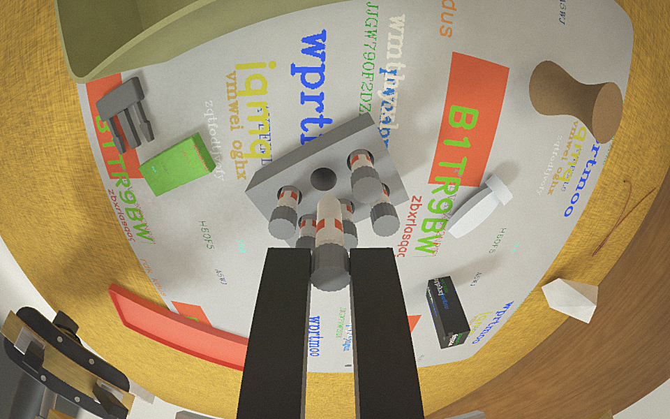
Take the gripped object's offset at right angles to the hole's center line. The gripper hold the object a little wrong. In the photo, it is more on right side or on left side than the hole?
Right side

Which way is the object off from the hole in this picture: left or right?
right
